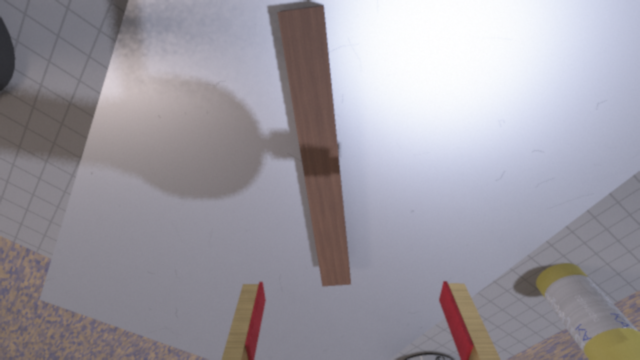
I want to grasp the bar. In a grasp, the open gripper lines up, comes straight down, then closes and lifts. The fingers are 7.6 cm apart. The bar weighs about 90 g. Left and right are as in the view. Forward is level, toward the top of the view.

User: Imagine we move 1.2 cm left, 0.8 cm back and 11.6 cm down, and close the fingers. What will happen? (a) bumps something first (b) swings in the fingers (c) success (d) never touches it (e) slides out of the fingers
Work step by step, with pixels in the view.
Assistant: Open fingertips: (274, 175) and (374, 174)
Their height above the table: 1.6 cm
Way in: clear.
The fingers overlap it by 0.9 cm from their tips.
Width at the pads: 2.6 cm
Once gripped, the pads press on it about 5° from head-on.
Weight: about 90 g
Center of mass: (323, 171), 0.2 cm horizontally from the middle of where it's gripped
The pads can hold that.
Answer: c

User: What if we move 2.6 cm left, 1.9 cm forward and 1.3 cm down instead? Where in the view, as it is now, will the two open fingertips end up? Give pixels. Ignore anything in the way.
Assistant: (208, 235) and (380, 234)

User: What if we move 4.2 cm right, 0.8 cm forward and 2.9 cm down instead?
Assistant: (356, 233) and (510, 232)

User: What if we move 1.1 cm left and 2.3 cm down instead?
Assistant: (249, 253) and (403, 252)

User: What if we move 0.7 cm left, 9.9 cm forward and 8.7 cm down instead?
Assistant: (262, 23) and (410, 19)

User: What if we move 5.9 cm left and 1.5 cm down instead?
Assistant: (147, 263) and (305, 263)

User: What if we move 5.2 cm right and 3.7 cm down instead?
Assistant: (374, 236) and (519, 235)

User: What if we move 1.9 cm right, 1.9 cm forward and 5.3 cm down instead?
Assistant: (312, 189) and (452, 188)

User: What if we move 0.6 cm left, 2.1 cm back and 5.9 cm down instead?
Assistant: (273, 239) and (395, 238)
